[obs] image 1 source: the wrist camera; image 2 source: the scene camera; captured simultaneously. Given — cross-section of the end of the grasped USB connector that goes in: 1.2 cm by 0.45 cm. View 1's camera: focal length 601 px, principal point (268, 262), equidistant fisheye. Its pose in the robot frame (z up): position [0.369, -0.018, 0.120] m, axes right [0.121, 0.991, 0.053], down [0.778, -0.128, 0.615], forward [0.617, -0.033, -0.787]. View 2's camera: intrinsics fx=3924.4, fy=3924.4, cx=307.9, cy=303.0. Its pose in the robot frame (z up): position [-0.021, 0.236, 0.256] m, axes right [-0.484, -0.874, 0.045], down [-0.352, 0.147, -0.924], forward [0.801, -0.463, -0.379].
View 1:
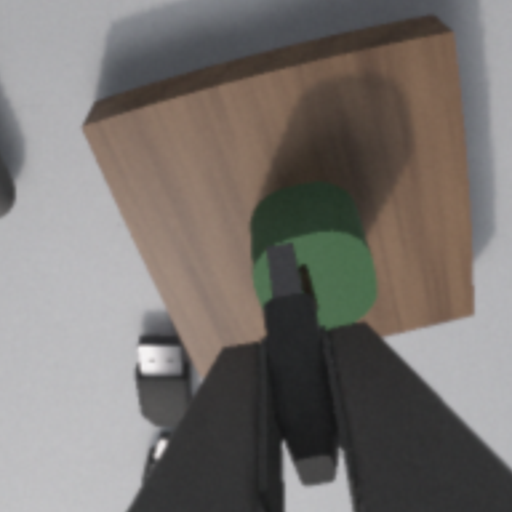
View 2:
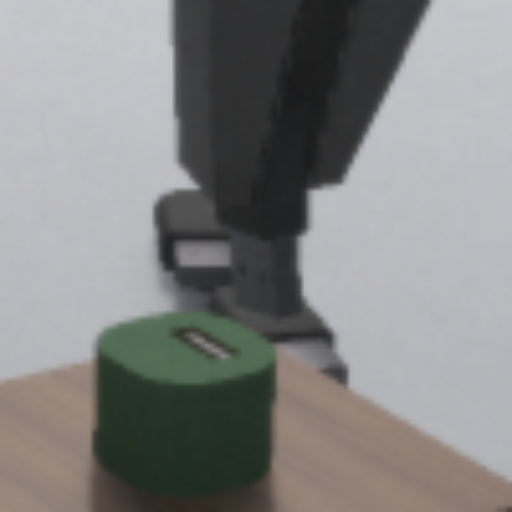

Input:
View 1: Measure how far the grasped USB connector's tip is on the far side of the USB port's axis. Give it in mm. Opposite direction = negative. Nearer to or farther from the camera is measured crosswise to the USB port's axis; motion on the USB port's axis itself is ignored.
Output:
-14.5
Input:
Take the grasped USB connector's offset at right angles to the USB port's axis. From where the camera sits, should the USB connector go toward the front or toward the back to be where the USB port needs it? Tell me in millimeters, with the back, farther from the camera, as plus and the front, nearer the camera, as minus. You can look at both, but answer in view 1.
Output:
+14.5 mm
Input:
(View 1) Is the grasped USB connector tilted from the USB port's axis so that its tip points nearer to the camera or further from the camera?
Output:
nearer
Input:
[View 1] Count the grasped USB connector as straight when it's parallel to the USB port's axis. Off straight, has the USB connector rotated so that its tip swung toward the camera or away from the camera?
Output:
Toward the camera
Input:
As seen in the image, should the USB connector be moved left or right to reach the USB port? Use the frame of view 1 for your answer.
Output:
Right
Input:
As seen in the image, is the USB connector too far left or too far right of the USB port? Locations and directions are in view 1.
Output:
Too far left
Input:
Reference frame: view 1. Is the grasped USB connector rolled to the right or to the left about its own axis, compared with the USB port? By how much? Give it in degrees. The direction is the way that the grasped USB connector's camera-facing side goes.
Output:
right, 4°
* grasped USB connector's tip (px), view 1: (284, 267)
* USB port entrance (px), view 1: (301, 290)
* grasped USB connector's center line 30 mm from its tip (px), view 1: (309, 428)
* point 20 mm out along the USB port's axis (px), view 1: (311, 365)
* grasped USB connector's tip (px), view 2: (268, 309)
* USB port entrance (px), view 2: (203, 342)
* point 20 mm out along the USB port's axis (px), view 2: (208, 215)
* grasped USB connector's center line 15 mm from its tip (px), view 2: (262, 208)
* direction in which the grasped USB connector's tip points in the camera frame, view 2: [0.06, 0.97, 0.25]
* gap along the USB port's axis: 10.4 mm
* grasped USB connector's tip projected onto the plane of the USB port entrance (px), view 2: (265, 376)
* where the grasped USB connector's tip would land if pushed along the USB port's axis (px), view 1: (280, 232)
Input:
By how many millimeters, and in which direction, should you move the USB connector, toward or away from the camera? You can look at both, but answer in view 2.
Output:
11.5 mm away from the camera
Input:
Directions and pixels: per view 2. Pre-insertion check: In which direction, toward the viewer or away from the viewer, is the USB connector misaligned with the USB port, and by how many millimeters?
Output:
Toward the viewer, 11.5 mm
